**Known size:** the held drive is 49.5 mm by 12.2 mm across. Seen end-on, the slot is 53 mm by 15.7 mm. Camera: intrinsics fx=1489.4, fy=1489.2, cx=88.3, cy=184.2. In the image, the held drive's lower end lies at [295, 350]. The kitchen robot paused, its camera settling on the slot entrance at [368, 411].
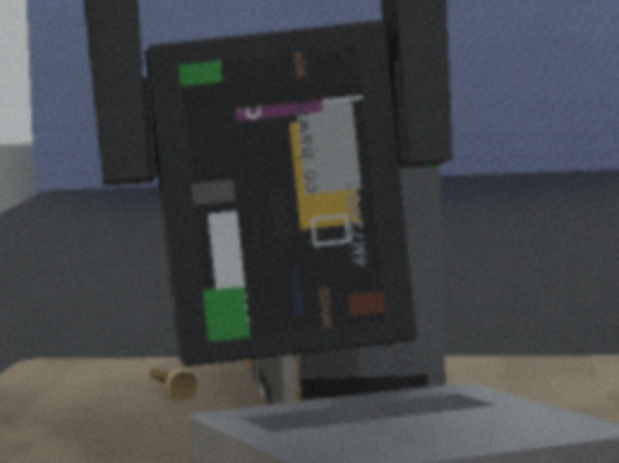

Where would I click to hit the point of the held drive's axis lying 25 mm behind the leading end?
[283, 234]

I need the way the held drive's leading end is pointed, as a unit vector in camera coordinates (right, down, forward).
[0.11, 0.99, 0.03]

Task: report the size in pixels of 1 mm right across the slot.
4.8

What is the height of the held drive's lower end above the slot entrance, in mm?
12.8

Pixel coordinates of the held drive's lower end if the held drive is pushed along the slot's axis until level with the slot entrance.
[297, 410]

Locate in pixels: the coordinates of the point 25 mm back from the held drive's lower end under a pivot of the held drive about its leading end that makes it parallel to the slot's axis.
[291, 233]

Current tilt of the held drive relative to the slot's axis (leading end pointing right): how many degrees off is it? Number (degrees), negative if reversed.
4

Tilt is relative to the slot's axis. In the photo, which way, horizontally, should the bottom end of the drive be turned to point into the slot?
Left

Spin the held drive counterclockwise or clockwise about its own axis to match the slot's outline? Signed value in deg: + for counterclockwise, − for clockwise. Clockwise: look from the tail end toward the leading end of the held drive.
18

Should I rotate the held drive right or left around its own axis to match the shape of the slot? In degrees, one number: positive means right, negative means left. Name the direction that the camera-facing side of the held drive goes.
18

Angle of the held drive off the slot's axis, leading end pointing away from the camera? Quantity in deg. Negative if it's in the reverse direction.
0

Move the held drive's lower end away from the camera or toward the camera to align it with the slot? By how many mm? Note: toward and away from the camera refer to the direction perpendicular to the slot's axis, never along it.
Unclear from this view: somewhere between 4.0 mm toward and 7.0 mm away. I'd look again from closer, or from another side.
